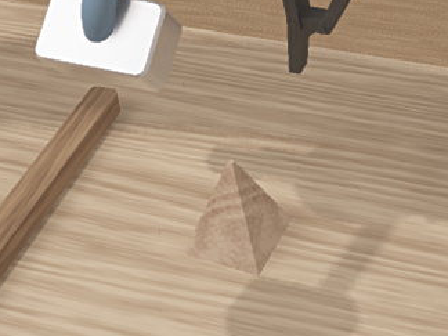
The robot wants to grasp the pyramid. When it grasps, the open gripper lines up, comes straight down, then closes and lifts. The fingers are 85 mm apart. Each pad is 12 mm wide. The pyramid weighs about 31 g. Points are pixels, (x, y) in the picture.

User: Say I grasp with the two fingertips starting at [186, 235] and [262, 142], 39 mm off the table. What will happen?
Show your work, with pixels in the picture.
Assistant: Way in: clear.
The fingers overlap it by 21 mm from their tips.
Width at the pads: 19 mm
Once gripped, the pads press on it about 20° from head-on.
Weight: about 31 g
Center of mass: [236, 216], 4 mm horizontally from the middle of where it's gripped
The pads can hold that.
Answer: It's held firmly, and lifts cleanly.
